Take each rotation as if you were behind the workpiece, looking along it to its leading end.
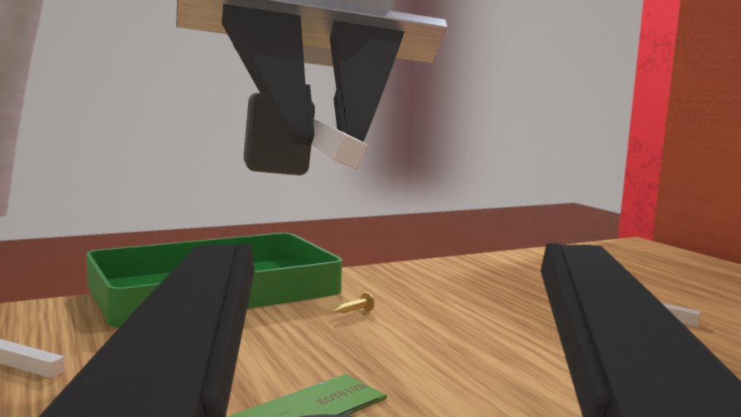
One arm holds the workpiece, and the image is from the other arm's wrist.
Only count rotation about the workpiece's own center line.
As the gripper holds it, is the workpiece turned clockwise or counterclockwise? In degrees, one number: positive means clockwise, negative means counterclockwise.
-17

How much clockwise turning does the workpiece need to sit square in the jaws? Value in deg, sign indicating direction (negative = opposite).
17
